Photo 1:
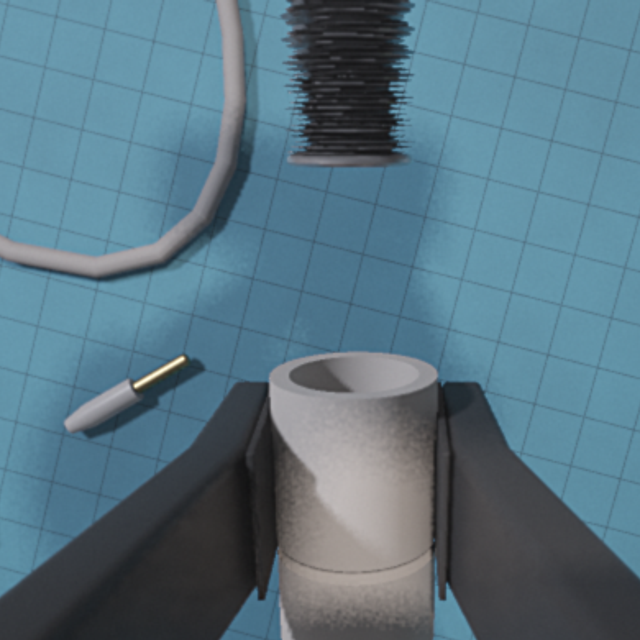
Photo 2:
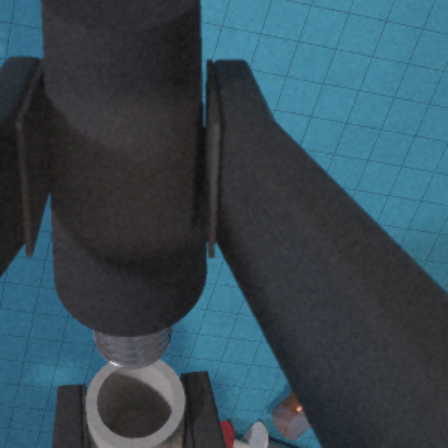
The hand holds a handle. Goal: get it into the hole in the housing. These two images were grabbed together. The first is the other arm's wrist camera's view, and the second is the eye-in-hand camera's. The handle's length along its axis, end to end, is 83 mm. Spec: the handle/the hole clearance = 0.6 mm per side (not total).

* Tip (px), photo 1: (350, 164)
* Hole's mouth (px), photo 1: (354, 373)
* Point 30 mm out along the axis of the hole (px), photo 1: (350, 136)
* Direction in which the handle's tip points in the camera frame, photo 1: [0.00, 0.96, 0.29]
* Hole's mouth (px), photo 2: (135, 399)
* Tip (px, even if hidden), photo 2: (133, 334)
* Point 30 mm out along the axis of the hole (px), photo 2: (132, 325)
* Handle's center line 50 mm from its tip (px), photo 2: (127, 161)
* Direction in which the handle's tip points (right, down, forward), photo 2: [-0.02, 0.76, 0.65]
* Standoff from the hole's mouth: 2.66 cm
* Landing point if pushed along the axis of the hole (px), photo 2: (135, 399)
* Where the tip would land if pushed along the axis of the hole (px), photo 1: (354, 373)

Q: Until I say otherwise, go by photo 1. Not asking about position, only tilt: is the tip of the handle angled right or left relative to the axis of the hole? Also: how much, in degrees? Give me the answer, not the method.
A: 0 degrees
